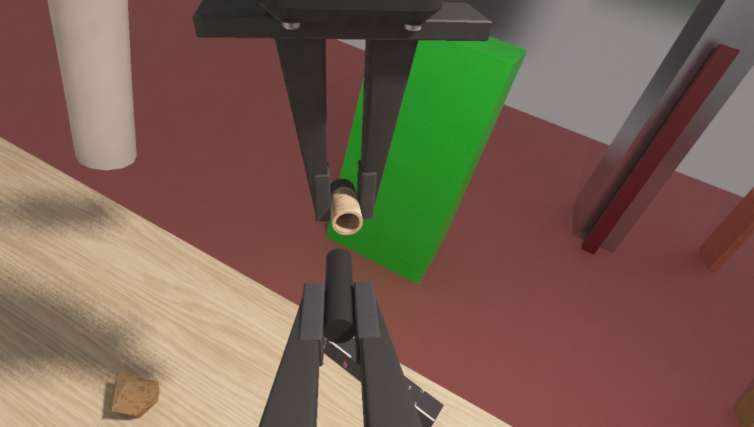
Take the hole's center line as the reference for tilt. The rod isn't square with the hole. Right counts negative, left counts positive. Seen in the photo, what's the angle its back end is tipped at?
4.3°
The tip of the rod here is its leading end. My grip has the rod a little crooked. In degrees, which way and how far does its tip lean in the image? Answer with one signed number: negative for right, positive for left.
-4.3°
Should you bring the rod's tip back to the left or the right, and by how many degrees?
The left, 4.3°
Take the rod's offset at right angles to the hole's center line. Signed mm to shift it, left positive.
-5.4 mm
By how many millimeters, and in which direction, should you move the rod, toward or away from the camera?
2.8 mm away from the camera
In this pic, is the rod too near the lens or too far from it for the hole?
Too near
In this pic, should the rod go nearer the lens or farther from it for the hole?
Farther
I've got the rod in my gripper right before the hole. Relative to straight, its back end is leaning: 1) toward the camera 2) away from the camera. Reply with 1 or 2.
1
